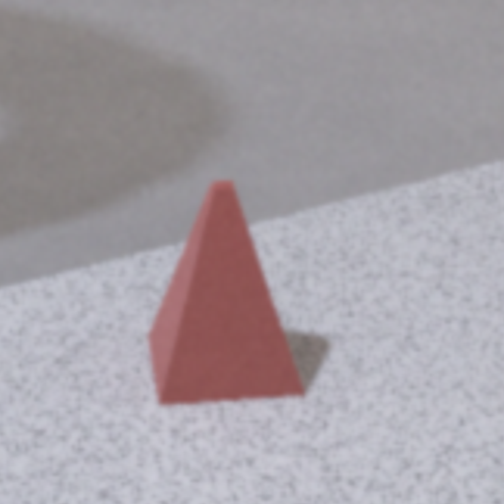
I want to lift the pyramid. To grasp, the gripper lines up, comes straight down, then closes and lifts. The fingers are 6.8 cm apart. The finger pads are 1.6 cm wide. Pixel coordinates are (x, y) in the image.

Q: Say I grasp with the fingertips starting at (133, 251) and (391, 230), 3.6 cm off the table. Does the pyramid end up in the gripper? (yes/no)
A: yes
